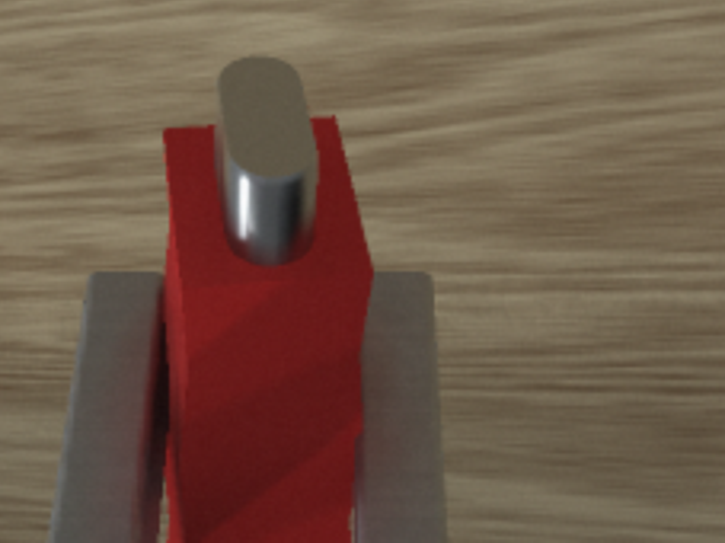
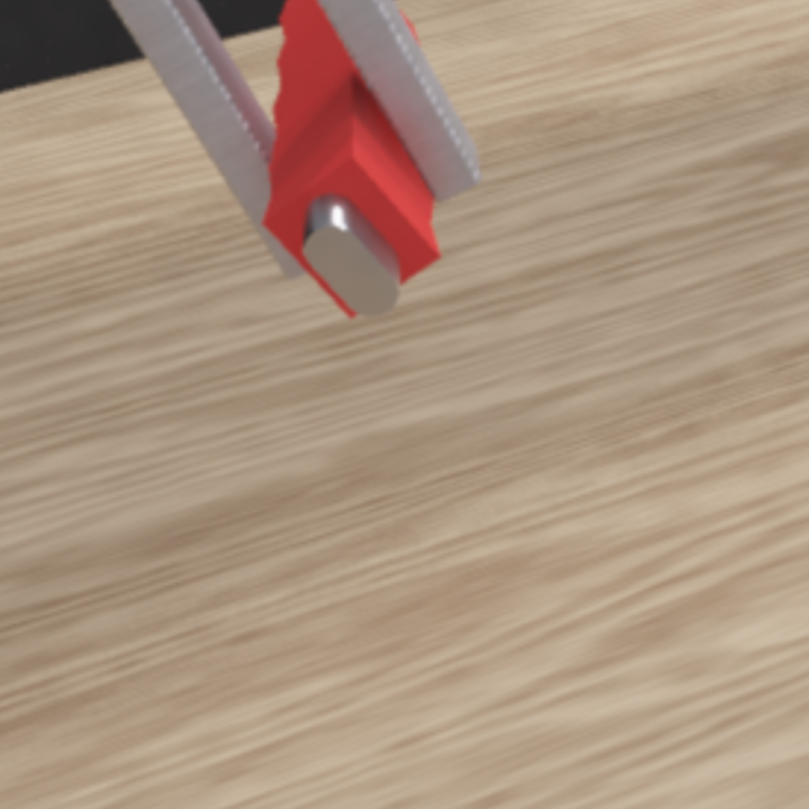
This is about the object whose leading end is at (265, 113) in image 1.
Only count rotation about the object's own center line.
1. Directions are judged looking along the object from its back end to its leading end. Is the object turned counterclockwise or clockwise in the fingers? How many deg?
9 degrees clockwise
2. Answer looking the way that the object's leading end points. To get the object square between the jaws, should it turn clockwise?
no
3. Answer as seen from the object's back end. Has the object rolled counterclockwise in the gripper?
no
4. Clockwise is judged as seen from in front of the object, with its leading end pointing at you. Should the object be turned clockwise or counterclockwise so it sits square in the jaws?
clockwise
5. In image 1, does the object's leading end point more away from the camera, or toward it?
toward
